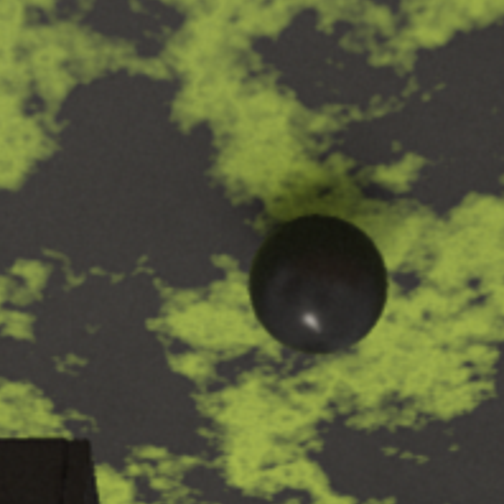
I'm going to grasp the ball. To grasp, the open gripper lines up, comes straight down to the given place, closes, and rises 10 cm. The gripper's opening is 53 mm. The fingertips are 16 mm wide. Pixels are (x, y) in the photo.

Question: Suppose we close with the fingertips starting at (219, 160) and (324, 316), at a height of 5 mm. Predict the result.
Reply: It's held firmly, and lifts cleanly.
